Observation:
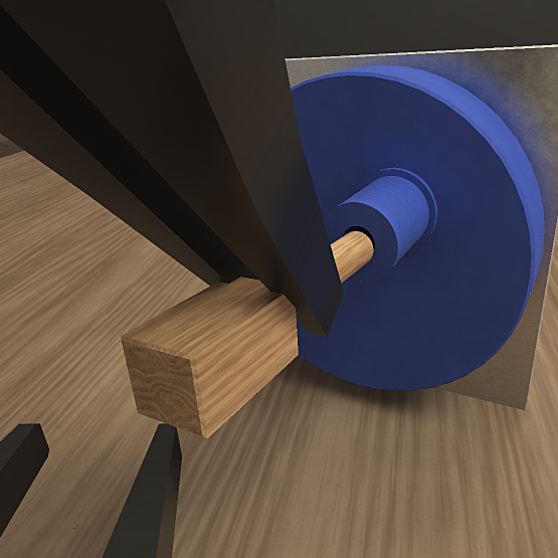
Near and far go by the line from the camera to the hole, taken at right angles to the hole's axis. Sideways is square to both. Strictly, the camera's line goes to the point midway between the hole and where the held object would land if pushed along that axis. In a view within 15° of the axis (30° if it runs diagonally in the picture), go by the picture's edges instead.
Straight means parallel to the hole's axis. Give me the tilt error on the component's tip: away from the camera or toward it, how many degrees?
Away from the camera, 4°
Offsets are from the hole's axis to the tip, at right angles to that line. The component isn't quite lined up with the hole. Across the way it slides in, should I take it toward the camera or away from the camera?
toward
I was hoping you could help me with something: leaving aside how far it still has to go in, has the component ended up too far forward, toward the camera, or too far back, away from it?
back
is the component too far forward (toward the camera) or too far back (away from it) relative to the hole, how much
too far back, 0.6 mm
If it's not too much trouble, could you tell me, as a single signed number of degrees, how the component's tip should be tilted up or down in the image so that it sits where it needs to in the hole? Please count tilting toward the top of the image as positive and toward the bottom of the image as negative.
+3°
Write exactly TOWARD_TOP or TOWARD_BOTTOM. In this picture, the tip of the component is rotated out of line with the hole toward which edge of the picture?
TOWARD_BOTTOM
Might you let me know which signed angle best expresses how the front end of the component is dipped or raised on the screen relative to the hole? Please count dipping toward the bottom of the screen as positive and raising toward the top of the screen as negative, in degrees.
+3°
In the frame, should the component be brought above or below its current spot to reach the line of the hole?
Above
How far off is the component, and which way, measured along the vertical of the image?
0.9 mm toward the bottom
